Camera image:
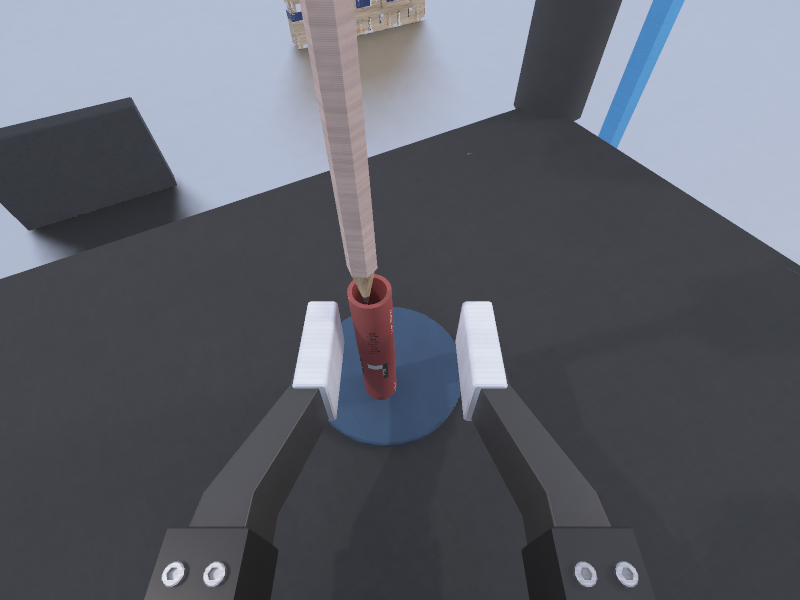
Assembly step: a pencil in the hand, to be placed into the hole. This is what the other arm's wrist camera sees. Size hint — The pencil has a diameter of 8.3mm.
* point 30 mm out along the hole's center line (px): [360, 214]

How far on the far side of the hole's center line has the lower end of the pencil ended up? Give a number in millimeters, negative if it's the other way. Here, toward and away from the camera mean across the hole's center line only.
-4.4
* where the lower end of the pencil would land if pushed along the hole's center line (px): [366, 302]
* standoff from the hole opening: 0.2 mm

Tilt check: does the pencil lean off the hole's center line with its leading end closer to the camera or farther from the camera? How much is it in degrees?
0 degrees
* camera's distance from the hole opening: 12.3 cm
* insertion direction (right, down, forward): [0.02, 0.60, 0.80]
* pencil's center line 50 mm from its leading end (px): [346, 150]

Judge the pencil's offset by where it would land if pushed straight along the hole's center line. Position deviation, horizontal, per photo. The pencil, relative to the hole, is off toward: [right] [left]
Left

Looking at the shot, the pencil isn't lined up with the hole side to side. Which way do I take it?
Right
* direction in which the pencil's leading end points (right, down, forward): [0.02, 0.61, 0.79]
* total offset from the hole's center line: 4.6 mm
